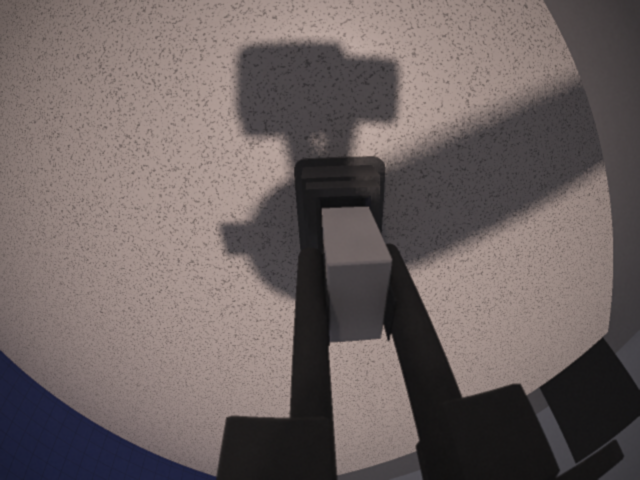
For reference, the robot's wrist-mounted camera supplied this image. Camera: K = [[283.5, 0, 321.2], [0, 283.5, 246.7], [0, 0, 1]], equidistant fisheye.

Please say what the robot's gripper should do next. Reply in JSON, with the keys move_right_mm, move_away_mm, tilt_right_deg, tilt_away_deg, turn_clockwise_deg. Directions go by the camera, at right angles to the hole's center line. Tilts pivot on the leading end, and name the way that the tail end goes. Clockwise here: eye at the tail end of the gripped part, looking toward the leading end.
{"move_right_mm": 0.0, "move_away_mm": 0.2, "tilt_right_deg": 0, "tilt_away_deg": 0, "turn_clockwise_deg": 0}
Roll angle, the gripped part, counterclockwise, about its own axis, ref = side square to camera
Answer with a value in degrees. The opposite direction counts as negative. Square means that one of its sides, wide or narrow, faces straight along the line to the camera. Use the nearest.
-10
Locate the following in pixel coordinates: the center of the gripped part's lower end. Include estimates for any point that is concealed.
[345, 243]
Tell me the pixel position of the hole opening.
[343, 237]
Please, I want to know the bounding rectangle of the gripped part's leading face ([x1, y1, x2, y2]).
[323, 207, 366, 275]
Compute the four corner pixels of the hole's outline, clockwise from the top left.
[320, 201], [366, 199], [363, 267], [323, 270]
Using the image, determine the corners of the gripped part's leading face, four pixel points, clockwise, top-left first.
[323, 209], [366, 207], [363, 273], [325, 275]
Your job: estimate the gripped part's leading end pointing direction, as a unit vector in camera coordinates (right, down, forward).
[-0.03, -0.51, 0.86]
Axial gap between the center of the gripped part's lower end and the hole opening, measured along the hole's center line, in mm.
6.4 mm
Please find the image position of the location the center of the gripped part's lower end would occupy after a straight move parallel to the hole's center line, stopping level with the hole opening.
[343, 236]
